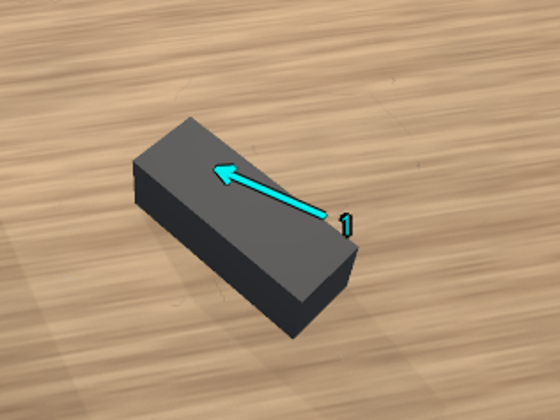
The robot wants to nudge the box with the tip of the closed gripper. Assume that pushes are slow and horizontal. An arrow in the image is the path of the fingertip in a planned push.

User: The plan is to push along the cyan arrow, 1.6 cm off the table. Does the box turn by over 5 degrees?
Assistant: Yes

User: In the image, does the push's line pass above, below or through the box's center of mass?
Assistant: Above it

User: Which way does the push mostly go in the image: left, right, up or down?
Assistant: left

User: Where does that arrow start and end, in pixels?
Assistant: From [323, 215] to [217, 169]
